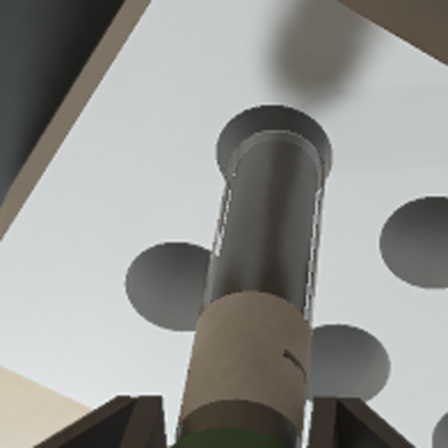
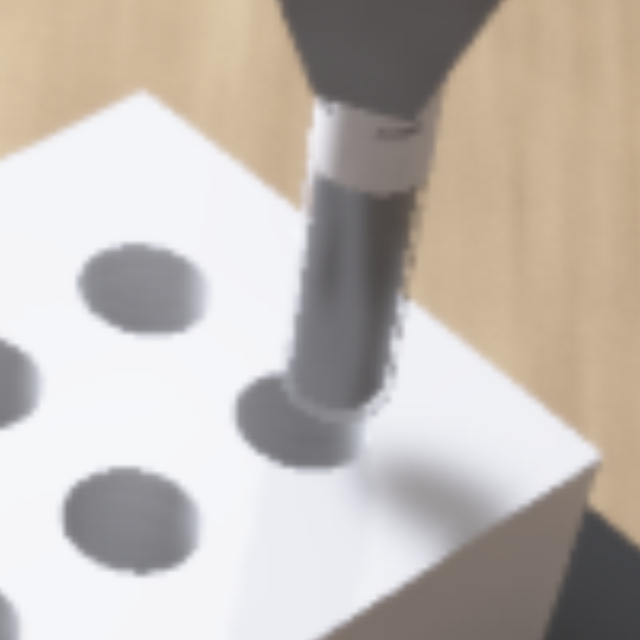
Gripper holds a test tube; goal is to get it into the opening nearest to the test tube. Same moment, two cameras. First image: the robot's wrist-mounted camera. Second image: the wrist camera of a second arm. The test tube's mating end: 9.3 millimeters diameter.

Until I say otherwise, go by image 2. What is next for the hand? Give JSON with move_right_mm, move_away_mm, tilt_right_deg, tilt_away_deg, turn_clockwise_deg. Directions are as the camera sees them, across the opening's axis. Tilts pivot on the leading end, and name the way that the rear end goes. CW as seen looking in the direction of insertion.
{"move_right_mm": -2.0, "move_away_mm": 1.0, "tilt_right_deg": 3, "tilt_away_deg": 0, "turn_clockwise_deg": 0}
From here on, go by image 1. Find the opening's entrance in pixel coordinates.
[274, 155]
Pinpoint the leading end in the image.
[277, 166]
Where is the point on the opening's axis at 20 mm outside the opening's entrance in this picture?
[254, 273]
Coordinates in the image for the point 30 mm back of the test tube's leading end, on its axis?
[247, 382]
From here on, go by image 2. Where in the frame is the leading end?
[334, 387]
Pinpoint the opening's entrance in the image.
[302, 420]
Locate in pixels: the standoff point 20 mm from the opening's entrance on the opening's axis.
[342, 240]
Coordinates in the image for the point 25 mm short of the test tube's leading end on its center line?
[372, 149]
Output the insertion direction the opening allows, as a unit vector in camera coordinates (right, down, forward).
[-0.05, 0.62, 0.78]
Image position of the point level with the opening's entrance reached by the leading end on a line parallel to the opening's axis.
[324, 433]
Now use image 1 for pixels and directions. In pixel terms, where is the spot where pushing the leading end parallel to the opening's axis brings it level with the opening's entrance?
[282, 138]
